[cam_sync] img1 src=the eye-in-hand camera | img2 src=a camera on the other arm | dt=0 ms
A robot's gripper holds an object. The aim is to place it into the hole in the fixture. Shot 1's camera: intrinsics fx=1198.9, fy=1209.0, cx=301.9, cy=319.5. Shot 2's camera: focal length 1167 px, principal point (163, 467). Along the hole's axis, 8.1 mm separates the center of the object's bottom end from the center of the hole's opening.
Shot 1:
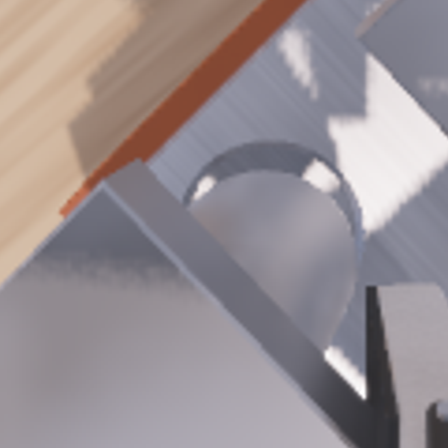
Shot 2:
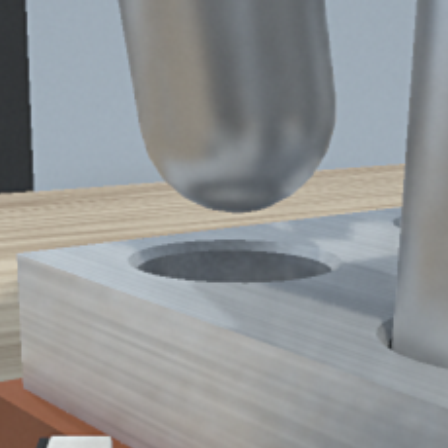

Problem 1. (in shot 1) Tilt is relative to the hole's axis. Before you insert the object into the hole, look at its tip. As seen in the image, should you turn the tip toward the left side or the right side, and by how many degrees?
The left side, 10 degrees
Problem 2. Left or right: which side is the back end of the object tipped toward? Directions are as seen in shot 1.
Left
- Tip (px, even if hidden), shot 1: (282, 241)
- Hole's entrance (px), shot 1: (270, 234)
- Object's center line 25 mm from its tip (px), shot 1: (252, 280)
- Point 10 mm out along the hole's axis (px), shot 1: (268, 248)
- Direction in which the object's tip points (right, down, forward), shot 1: [0.18, -0.31, 0.94]
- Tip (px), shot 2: (250, 209)
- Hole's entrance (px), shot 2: (234, 259)
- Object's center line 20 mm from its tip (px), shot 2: (232, 80)
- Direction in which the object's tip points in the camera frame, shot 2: [0.17, 0.93, 0.33]
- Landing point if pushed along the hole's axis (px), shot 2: (249, 259)
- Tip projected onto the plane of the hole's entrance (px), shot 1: (283, 230)
